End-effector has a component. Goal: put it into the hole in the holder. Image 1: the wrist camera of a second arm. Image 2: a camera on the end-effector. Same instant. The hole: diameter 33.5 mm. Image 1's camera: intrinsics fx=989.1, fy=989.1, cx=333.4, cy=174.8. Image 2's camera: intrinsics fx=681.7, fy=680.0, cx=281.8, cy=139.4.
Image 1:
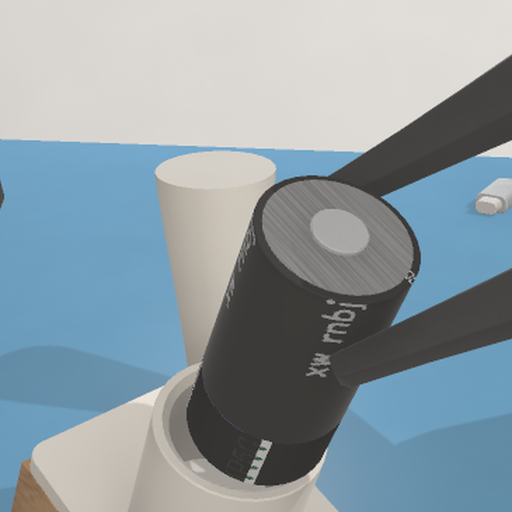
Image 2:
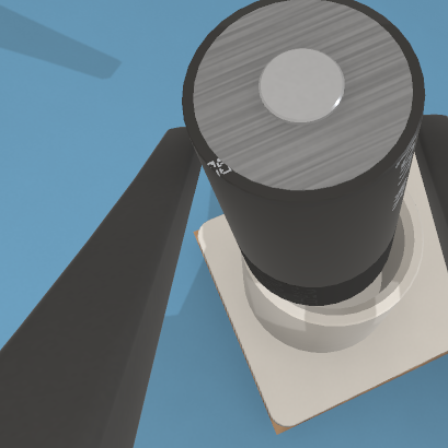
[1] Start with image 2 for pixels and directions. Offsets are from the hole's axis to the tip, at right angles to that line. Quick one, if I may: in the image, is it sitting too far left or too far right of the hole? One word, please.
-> left

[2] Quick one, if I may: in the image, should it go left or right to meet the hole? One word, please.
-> right

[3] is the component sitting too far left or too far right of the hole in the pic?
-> too far left

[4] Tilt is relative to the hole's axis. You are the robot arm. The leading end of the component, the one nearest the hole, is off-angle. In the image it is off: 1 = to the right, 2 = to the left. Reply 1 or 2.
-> 1

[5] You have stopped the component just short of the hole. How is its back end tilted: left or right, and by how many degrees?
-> Left, 6°

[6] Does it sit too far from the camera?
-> No.

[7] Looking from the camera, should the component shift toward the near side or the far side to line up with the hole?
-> Far side
